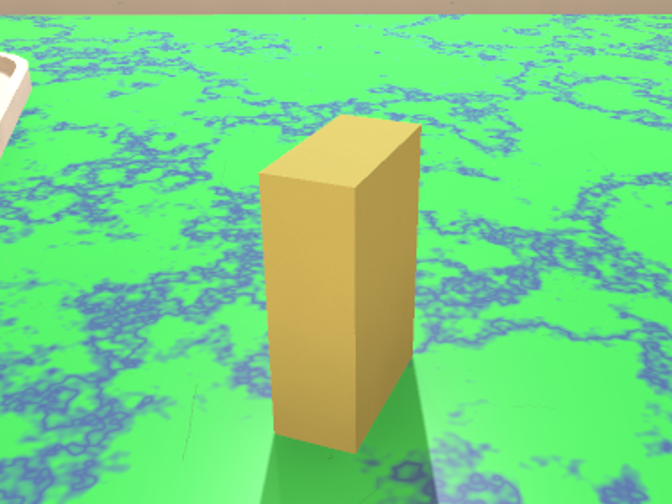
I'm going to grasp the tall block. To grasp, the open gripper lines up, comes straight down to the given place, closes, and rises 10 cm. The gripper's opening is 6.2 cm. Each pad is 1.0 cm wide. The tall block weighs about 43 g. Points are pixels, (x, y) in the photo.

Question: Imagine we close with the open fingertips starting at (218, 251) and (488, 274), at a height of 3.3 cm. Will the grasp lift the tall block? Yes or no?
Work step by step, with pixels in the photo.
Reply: Way in: clear.
The fingers overlap it by 2.9 cm from their tips.
Width at the pads: 2.0 cm
Once gripped, the pads press on it head-on.
Weight: about 43 g
Center of mass: (347, 278), 0.4 cm horizontally from the middle of where it's gripped
The pads can hold that.
Answer: Yes
